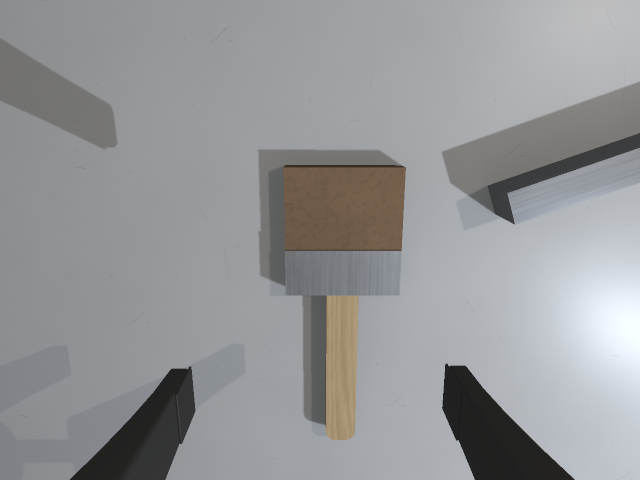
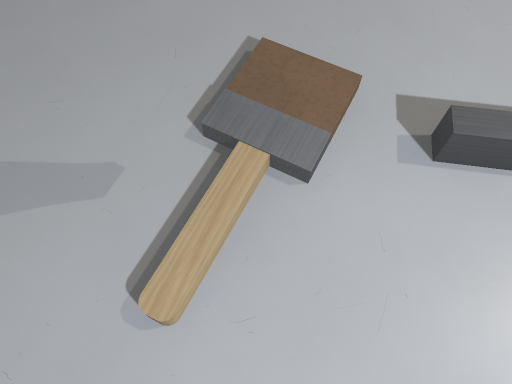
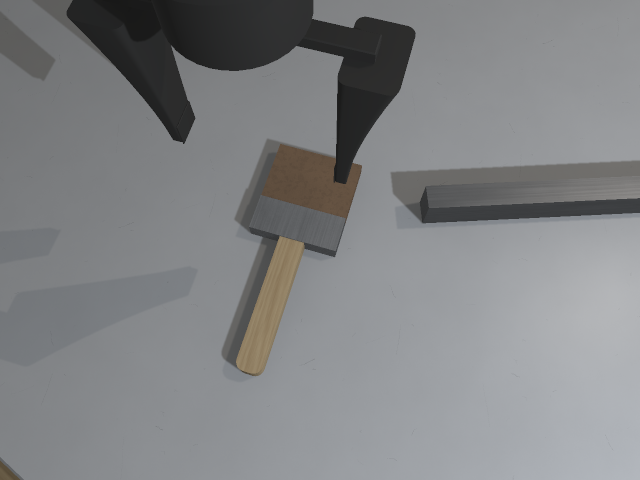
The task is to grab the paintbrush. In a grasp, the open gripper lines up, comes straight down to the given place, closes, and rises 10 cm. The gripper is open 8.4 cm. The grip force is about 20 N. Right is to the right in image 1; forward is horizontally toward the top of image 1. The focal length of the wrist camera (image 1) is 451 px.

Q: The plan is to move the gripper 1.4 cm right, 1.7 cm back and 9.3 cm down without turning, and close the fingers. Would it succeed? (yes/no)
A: no

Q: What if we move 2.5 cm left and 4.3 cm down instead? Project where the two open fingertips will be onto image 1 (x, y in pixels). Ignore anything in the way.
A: (161, 330) and (358, 328)

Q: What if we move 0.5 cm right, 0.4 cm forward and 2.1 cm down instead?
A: (222, 346) and (443, 344)
